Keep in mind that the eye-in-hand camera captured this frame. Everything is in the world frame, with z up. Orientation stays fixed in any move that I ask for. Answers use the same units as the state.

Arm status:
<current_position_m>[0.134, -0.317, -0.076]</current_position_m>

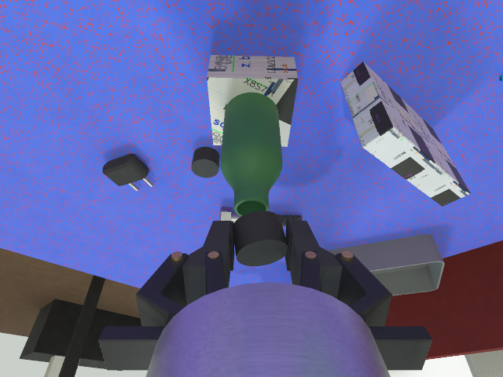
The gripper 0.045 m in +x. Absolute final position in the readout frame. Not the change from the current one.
[0.179, -0.317, -0.076]

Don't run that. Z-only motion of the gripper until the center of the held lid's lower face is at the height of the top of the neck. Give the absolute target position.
[0.134, -0.317, -0.089]
